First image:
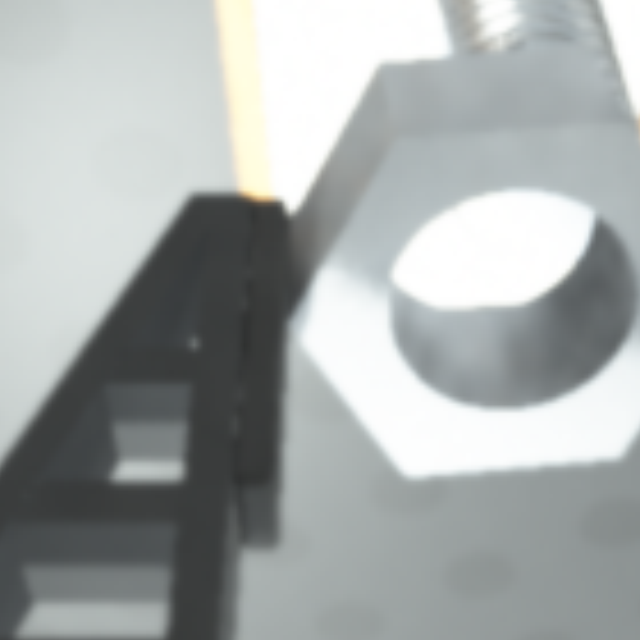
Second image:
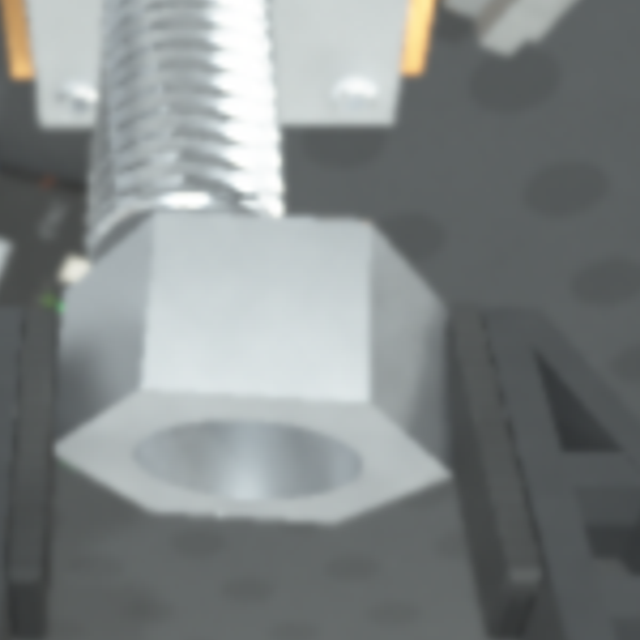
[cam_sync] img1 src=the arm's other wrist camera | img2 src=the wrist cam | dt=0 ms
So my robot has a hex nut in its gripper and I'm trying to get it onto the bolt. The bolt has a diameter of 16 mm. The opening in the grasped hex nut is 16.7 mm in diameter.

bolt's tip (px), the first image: (551, 187)
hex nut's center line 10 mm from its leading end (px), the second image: (249, 416)
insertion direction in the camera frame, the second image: [0.03, -0.79, 0.61]
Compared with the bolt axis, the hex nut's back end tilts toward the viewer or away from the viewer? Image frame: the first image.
toward
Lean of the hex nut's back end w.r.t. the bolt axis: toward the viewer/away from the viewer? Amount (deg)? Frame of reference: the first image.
toward, 10.3°
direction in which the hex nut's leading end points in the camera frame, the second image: [0.08, -0.89, 0.44]
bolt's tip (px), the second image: (184, 264)
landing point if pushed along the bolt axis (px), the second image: (254, 267)
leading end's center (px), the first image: (483, 211)
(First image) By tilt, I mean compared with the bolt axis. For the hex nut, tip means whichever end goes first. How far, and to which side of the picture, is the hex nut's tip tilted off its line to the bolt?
4.9° to the left
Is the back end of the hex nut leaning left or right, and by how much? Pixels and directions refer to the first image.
Right, 4.9°
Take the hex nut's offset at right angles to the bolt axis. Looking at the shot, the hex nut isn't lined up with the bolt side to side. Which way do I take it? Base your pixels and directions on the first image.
Right
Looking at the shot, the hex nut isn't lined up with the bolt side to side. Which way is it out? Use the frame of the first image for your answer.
Left
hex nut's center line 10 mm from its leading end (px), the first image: (505, 279)
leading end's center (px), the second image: (255, 296)
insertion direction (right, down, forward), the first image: [-0.03, -0.61, 0.79]
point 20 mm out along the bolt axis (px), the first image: (591, 375)
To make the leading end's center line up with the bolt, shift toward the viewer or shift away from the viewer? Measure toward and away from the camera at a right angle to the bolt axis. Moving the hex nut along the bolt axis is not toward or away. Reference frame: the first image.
away
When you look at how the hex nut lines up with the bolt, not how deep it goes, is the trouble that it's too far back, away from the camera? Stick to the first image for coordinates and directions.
No
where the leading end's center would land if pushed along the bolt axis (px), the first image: (479, 187)
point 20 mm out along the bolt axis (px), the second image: (182, 486)
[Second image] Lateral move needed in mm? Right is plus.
-5 mm
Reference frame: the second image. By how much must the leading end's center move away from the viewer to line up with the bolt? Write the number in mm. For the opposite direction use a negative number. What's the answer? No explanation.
0
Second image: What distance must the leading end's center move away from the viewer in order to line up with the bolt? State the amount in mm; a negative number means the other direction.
0
